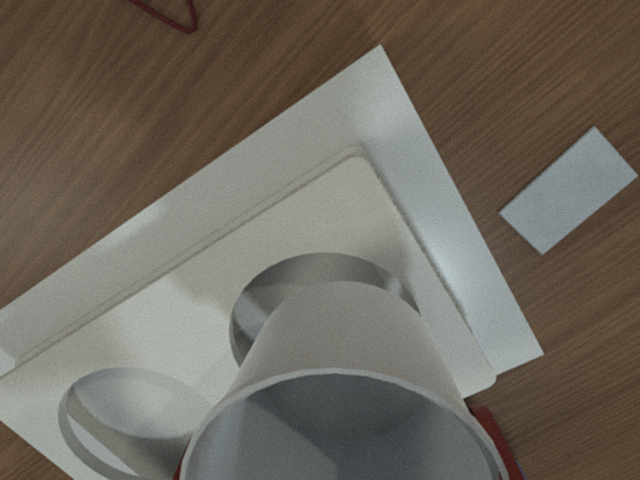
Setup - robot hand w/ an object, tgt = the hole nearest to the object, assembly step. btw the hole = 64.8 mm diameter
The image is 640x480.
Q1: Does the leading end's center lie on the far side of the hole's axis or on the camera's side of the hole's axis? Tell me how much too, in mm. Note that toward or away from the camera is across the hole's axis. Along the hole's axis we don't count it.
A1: camera's side, 1.0 mm

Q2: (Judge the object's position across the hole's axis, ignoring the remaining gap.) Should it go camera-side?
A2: No.

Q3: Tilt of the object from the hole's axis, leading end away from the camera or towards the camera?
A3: away

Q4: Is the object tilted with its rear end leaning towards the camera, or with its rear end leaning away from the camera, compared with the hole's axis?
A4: towards

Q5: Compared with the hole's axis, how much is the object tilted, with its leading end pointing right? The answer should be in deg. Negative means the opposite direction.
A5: 3

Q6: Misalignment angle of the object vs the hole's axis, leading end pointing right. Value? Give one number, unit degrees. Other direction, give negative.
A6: 3

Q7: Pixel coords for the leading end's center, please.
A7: (345, 365)

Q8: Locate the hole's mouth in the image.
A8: (325, 340)

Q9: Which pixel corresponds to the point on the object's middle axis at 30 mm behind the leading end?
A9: (342, 444)

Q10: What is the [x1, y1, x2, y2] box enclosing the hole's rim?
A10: [229, 252, 423, 413]

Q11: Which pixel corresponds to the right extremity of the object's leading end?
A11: (437, 369)

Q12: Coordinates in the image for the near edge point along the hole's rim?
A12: (324, 252)

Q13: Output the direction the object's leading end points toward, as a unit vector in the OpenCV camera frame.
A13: [0.08, -0.27, 0.96]

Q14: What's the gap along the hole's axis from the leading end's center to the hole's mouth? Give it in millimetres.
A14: 13.2 mm

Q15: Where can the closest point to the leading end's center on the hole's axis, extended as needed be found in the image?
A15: (324, 368)

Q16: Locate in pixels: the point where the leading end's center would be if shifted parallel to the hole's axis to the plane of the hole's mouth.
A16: (344, 338)
